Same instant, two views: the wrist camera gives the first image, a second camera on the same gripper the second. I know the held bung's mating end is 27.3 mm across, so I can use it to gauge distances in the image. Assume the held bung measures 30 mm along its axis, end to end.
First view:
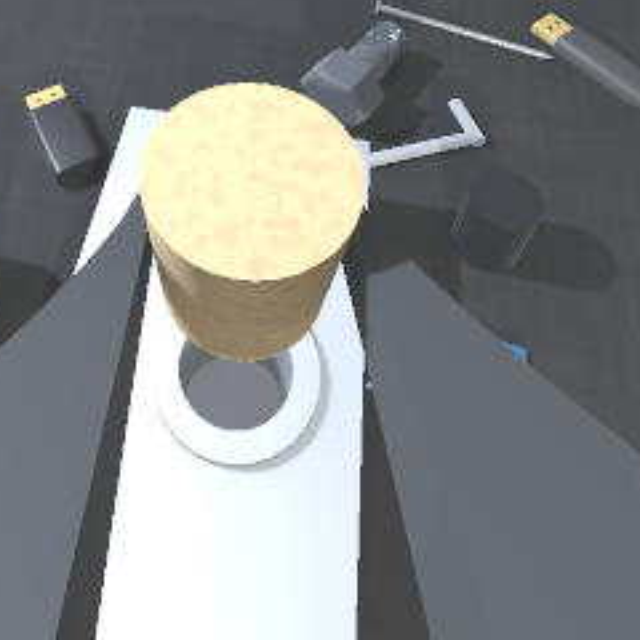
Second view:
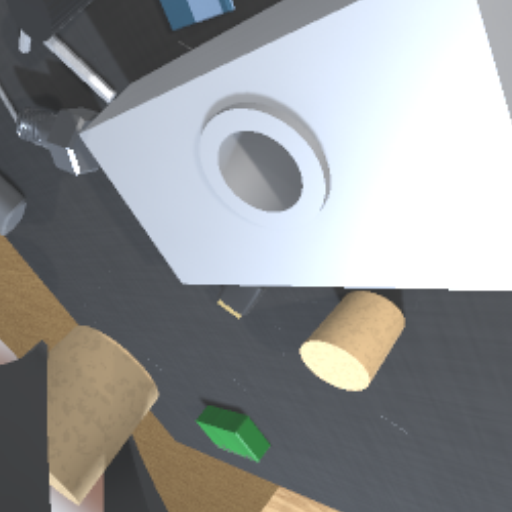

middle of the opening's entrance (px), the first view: (235, 366)

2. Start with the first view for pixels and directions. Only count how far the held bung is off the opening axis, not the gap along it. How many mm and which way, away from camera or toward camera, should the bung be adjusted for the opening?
14 mm away from the camera.

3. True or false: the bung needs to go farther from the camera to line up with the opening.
True
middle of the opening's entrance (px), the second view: (258, 173)
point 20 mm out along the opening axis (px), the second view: (217, 219)
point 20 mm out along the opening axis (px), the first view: (237, 332)
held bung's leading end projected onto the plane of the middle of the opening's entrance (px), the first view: (234, 431)
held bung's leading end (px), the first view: (243, 275)
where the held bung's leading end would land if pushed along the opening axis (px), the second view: (294, 158)
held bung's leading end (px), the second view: (114, 364)
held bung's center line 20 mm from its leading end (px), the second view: (59, 427)
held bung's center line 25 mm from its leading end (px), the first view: (249, 190)

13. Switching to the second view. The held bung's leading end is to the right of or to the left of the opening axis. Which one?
right

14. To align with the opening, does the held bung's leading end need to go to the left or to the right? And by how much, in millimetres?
left, 5 mm

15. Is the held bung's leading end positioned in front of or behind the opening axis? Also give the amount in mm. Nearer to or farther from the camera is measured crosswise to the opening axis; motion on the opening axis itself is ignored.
in front, 13 mm

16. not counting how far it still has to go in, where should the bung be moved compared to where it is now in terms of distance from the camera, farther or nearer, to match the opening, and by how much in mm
farther, 13 mm
